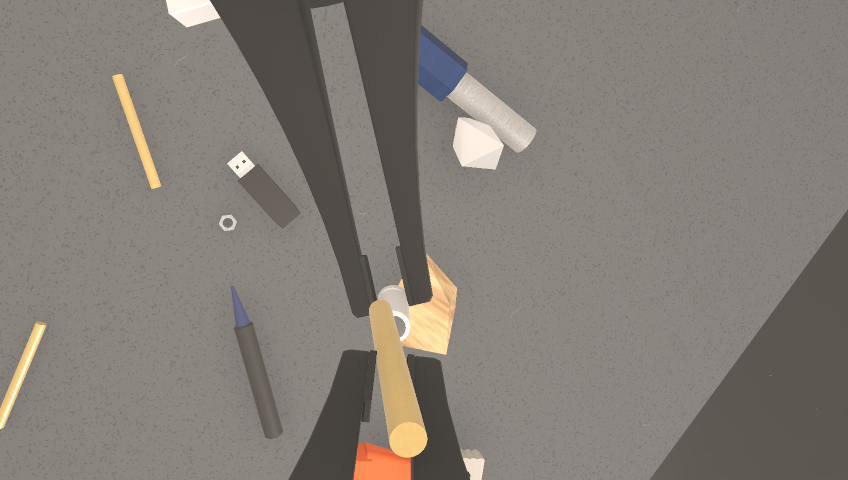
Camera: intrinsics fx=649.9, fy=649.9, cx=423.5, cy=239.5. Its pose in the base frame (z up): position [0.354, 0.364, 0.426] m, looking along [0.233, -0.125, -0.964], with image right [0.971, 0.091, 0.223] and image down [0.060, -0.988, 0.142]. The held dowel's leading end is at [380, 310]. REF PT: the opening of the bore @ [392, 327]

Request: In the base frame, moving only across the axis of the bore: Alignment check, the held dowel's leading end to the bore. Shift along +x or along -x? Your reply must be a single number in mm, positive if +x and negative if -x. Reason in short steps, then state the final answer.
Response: Move right ≈ 3.4 mm, along [0.98, 0.06, 0.17]
Move to the far side ≈ 5.5 mm, along [0.08, -0.99, -0.10]
x: 3.4 × 0.98 + 5.5 × 0.08 = 3.8 mm
So: 3.8

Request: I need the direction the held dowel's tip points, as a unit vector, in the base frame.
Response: [0.09, 0.05, -0.99]

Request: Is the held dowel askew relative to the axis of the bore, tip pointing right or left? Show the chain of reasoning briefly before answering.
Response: Tip at [380, 310]
50 mm back along its center line: [397, 390]
If it were straight, that would be at [375, 404]
The difference has a component of 21.9 px right
At about 5.46 px/mm, that's 21.9 / 5.46 = 4.0 mm
Its rear end leans asin(4.0 / 50) = 5° that way, so its tip points left
So: left

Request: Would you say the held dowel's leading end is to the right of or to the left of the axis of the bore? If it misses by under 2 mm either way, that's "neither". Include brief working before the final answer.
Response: Tip at [380, 310], bore at [392, 327]
Gap along the axis ≈ 2.3 mm
Pushed straight in, it lands at [380, 307]
Its miss has a component of 12.9 px left
Scale that way ≈ 3.81 px/mm
Offset = 12.9 / 3.81 = 3.4 mm
So: left

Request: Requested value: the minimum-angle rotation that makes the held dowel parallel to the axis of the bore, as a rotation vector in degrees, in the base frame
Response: [3, -4, 0]

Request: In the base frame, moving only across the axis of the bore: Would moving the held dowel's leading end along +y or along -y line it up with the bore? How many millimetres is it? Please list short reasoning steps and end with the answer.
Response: Move right ≈ 3.4 mm, along [0.98, 0.06, 0.17]
Move to the far side ≈ 5.5 mm, along [0.08, -0.99, -0.10]
y: 3.4 × 0.06 + 5.5 × -0.99 = -5.2 mm
So: 5.2 mm -y

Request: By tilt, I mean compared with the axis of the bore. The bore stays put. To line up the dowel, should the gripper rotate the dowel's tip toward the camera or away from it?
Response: Rotate the tip 3° toward the camera.

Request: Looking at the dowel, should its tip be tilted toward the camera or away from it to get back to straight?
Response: toward

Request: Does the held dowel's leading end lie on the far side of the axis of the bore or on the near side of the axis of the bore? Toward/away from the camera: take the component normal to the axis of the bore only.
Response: near side

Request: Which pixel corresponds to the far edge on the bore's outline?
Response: [392, 339]

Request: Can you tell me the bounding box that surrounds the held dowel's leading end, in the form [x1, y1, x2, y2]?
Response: [368, 299, 391, 321]

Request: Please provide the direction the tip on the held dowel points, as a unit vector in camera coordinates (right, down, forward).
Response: [-0.13, -0.19, 0.97]

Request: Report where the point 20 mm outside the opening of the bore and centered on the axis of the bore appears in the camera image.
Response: [393, 359]

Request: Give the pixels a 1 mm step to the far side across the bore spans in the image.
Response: 3.6
